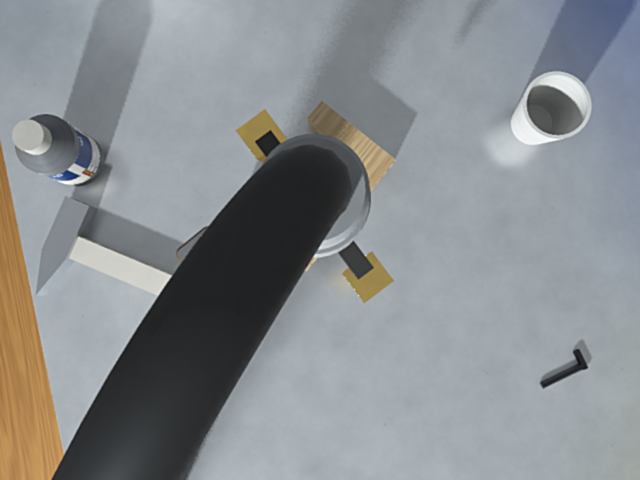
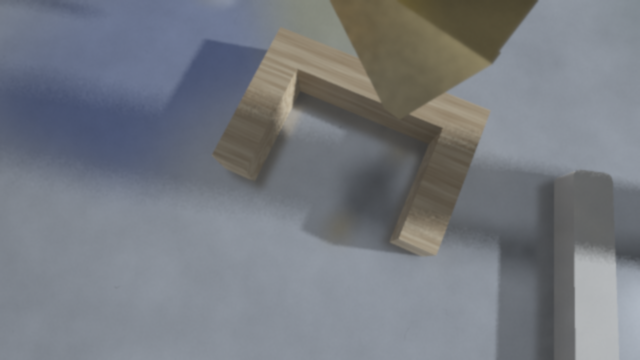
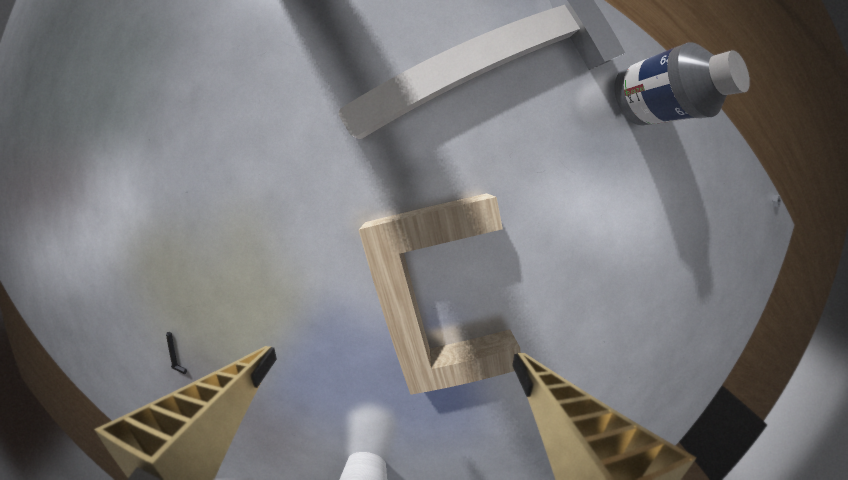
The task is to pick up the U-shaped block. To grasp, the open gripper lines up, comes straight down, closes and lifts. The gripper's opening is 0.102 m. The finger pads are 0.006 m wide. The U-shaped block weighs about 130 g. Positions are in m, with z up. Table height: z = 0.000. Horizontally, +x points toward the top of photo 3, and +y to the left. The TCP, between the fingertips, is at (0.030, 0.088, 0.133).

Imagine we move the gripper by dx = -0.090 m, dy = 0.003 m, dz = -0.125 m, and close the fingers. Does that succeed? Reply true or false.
false
